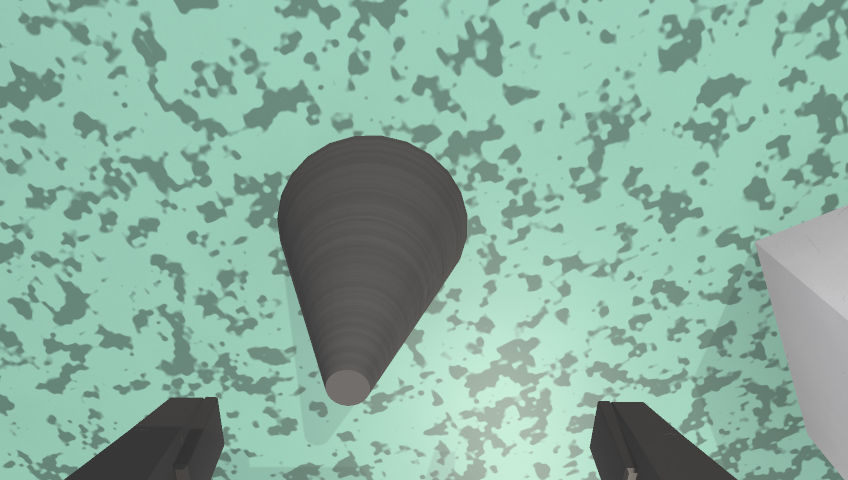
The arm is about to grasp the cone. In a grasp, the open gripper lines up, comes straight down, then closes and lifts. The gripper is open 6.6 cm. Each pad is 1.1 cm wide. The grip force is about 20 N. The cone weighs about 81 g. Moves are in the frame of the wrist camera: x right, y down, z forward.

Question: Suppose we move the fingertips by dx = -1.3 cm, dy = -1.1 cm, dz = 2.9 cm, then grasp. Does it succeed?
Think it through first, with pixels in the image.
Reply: Open fingertips: [208, 330] and [501, 334]
Their height above the table: 6.3 cm
Way in: clear.
The fingers overlap it by 1.7 cm from their tips.
Width at the pads: 1.9 cm
Once gripped, the pads press on it about 20° from head-on.
Weight: about 81 g
Center of mass: [367, 260], 0.2 cm horizontally from the middle of where it's gripped
The pads can hold that.
Answer: Yes

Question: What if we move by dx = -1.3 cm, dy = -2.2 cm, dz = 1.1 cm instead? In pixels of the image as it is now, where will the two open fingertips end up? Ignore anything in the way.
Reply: [176, 290] and [513, 294]

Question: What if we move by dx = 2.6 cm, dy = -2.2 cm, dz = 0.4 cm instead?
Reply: [372, 295] and [728, 300]

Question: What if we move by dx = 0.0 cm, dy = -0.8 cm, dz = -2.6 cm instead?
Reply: [157, 415] and [646, 420]
